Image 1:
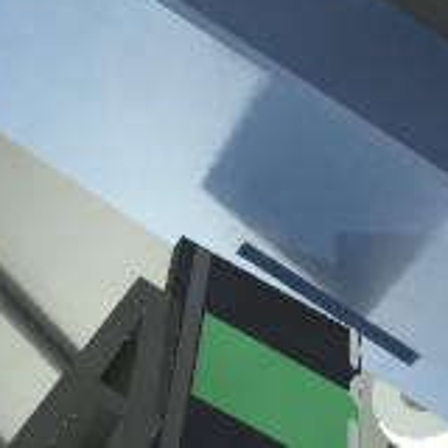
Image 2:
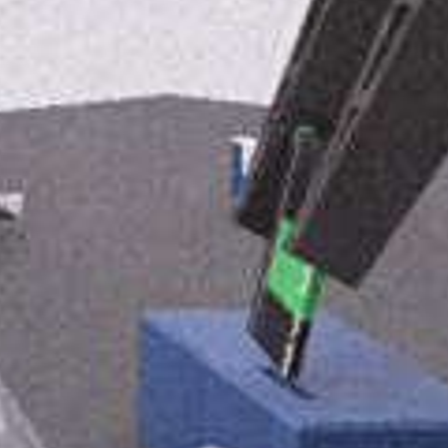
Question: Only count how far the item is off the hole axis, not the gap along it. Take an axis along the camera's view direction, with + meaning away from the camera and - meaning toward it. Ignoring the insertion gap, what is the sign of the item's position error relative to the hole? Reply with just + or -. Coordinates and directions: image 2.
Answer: +
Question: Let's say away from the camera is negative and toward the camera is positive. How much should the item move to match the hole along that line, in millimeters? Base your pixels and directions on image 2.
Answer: +7 mm
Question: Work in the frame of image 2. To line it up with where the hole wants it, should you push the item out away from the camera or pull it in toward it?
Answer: Pull in
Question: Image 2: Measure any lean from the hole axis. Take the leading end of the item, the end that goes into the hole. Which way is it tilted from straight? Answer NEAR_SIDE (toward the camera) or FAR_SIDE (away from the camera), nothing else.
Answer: FAR_SIDE
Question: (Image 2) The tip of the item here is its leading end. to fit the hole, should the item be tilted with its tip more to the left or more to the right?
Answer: right
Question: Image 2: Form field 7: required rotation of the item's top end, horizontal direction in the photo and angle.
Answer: Left, 11°
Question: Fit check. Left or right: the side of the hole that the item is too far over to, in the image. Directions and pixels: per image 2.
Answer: Left
